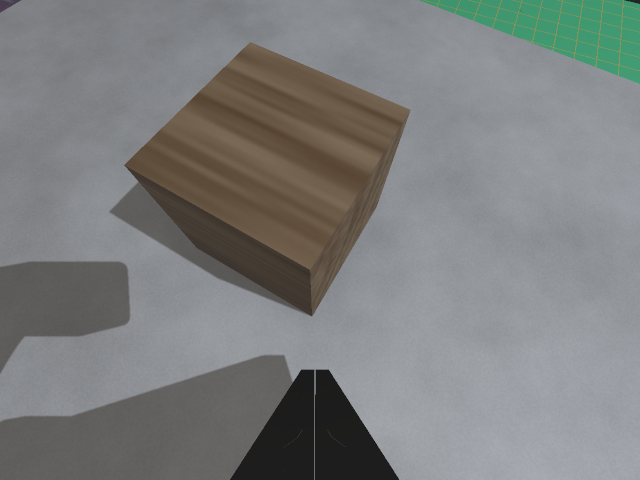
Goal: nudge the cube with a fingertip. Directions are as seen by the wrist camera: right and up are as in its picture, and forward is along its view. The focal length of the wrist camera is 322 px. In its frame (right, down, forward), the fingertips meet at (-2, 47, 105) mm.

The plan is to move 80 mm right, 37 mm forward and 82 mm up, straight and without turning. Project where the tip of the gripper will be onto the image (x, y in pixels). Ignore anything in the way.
(497, 162)

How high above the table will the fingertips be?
20 mm

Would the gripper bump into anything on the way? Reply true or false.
false
